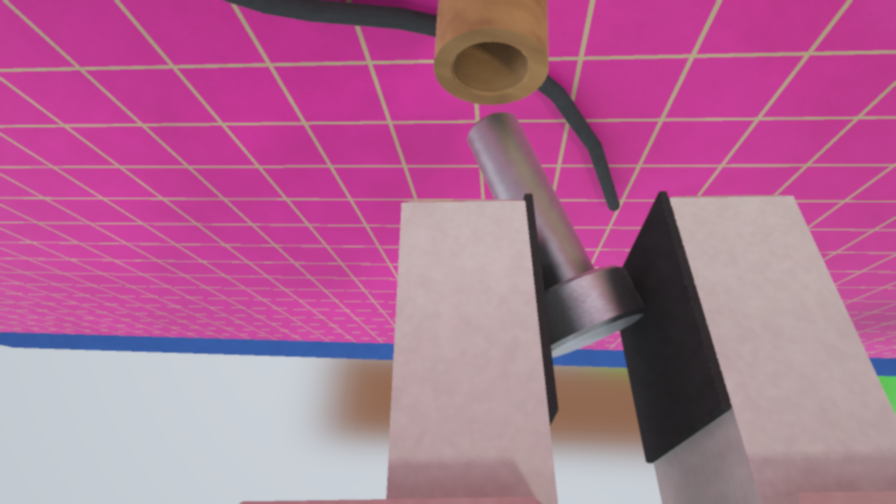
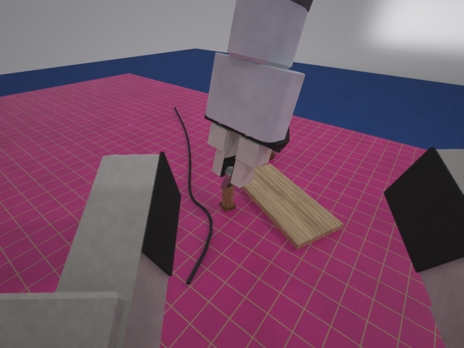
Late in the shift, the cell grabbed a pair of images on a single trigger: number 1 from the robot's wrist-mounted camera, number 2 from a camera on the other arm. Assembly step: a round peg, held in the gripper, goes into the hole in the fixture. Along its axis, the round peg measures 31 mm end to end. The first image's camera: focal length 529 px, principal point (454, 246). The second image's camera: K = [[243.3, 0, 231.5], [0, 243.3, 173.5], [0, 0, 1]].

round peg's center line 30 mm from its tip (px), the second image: (231, 171)
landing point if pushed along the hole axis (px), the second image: (223, 188)
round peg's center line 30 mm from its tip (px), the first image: (589, 329)
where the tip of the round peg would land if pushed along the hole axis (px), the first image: (490, 112)
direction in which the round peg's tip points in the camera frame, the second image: [-0.33, 0.60, 0.73]
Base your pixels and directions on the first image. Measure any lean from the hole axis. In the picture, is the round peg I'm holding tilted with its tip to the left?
Yes
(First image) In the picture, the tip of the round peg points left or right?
left
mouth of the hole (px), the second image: (227, 185)
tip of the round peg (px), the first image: (490, 126)
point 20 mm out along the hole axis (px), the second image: (228, 171)
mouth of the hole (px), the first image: (490, 70)
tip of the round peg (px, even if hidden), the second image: (223, 187)
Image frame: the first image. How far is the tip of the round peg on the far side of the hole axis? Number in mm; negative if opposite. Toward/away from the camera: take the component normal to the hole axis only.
8.8
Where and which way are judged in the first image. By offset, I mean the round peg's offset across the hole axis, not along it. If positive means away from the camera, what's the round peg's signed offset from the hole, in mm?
+8.8 mm
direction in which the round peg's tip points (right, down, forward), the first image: [-0.36, -0.87, 0.35]
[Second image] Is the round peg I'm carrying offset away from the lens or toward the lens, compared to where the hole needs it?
It's offset toward the lens.
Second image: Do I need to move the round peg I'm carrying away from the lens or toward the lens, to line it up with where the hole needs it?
I need to move it away from the lens.
